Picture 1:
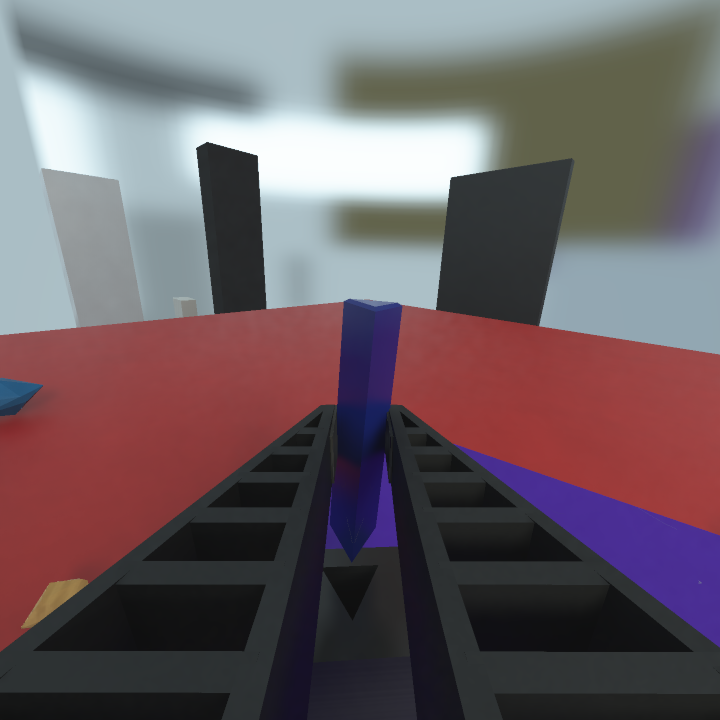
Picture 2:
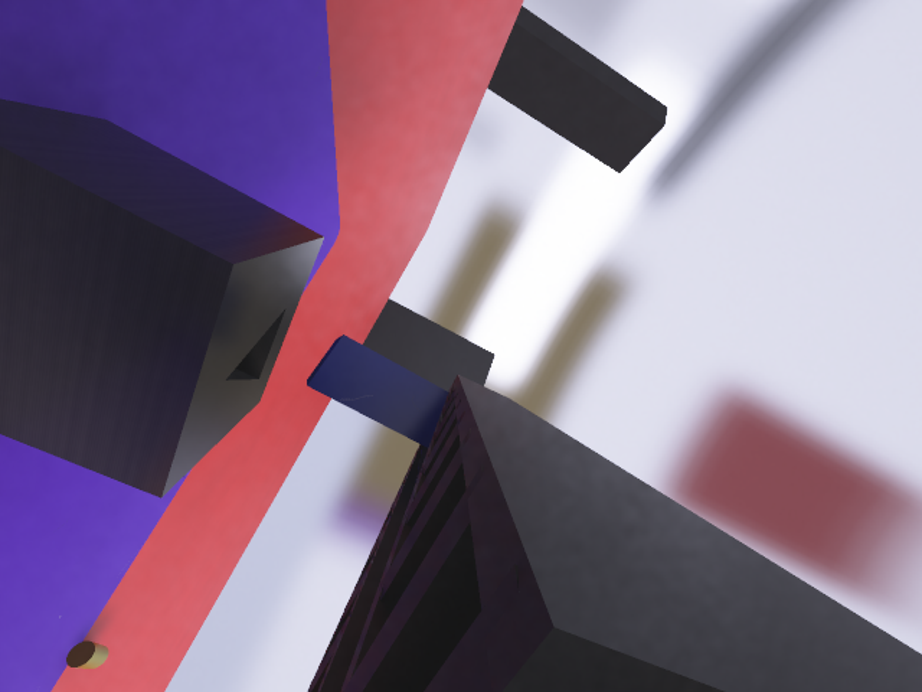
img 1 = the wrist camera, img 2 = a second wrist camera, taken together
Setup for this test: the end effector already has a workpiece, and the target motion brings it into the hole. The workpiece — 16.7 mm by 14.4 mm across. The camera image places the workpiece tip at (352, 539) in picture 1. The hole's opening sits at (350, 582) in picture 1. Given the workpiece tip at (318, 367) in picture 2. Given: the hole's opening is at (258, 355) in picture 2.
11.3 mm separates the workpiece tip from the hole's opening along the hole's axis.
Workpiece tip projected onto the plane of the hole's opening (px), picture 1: (351, 563)
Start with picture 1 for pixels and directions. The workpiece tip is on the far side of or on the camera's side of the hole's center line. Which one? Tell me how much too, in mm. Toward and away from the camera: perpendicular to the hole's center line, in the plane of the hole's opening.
6.8 mm to the far side
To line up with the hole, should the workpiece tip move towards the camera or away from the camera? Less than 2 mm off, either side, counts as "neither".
Towards
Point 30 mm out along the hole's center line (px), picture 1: (353, 511)
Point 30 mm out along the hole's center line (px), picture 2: (384, 414)
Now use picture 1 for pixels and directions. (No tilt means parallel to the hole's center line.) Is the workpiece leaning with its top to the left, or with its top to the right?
Top to the right
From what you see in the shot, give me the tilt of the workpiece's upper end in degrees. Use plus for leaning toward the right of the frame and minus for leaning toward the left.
3°
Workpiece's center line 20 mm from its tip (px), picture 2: (393, 406)
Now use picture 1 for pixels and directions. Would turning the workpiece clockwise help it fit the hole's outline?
No.
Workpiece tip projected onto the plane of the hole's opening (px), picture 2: (273, 345)
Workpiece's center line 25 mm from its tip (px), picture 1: (357, 479)
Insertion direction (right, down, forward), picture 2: [-0.88, -0.46, -0.15]
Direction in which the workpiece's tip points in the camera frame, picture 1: [-0.08, 0.95, 0.31]
